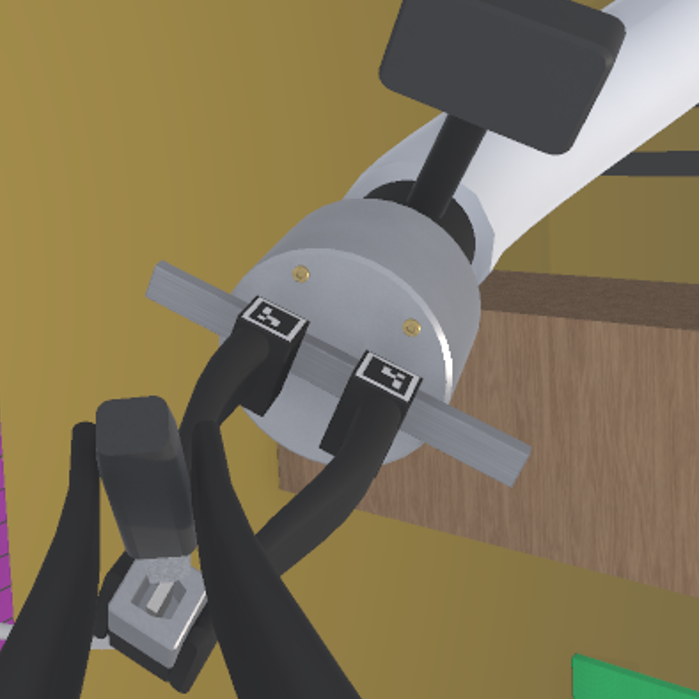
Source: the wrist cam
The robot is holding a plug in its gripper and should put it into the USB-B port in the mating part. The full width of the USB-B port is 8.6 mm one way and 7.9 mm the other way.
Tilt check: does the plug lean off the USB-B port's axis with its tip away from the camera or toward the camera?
toward

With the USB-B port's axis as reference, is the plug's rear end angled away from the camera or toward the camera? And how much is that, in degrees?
away, 5°
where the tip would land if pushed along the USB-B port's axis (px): [167, 583]

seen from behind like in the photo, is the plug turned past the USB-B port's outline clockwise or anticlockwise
anticlockwise

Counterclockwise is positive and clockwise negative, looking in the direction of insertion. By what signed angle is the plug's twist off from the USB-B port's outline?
+32°

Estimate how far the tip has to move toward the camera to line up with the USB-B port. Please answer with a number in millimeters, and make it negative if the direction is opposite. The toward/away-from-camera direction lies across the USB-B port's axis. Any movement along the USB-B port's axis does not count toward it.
2

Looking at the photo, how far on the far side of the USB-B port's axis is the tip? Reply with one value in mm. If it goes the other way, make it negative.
2
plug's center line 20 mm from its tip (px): [154, 506]
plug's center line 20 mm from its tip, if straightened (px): [175, 519]
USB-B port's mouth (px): [160, 593]
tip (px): [170, 560]
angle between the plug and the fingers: 61°
